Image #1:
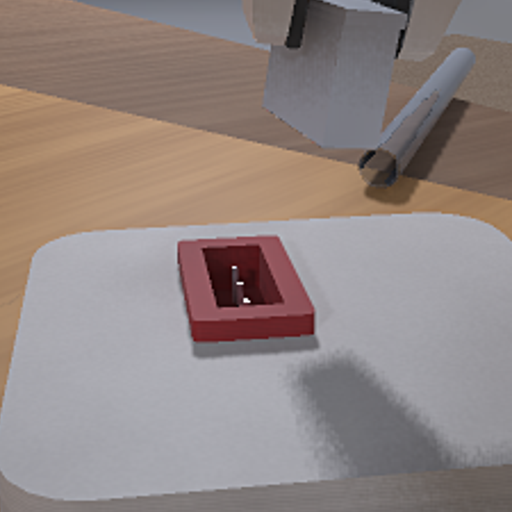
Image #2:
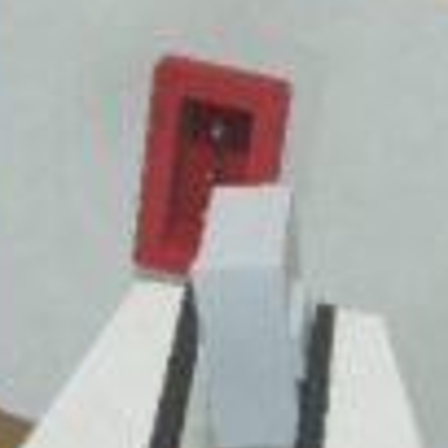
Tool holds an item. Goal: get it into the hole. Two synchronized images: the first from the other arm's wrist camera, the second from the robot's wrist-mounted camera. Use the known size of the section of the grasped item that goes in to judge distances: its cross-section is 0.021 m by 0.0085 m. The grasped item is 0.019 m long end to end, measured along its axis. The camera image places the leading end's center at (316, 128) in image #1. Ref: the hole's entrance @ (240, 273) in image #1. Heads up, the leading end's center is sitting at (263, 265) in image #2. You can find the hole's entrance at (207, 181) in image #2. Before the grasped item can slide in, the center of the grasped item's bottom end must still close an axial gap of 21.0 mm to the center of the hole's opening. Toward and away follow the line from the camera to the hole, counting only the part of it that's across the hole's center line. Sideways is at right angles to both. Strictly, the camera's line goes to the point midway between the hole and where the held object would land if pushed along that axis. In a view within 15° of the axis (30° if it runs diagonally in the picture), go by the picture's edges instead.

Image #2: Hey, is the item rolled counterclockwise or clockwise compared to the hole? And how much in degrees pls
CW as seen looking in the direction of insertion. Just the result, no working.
counterclockwise, 13°
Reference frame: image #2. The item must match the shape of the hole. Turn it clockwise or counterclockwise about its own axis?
clockwise
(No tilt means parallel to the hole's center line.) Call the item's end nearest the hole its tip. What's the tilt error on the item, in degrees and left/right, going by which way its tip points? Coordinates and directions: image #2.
8° left
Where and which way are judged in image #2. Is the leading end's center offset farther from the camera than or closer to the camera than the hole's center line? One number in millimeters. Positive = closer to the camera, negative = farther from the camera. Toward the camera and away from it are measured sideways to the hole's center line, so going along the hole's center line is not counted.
5.6
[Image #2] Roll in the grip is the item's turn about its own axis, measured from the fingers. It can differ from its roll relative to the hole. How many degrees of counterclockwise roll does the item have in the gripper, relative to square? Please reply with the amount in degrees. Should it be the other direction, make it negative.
13
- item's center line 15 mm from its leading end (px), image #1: (333, 25)
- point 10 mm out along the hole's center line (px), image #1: (239, 209)
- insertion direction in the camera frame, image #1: [0.02, 0.96, 0.28]
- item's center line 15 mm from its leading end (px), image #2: (251, 339)
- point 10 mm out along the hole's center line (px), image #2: (186, 217)
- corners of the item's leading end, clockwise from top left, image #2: (214, 186), (292, 183), (309, 340), (236, 343)
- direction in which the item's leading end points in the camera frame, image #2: [-0.04, -0.51, 0.86]
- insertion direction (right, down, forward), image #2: [0.10, -0.47, 0.88]
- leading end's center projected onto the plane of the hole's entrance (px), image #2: (301, 185)
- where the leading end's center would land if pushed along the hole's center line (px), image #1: (314, 262)
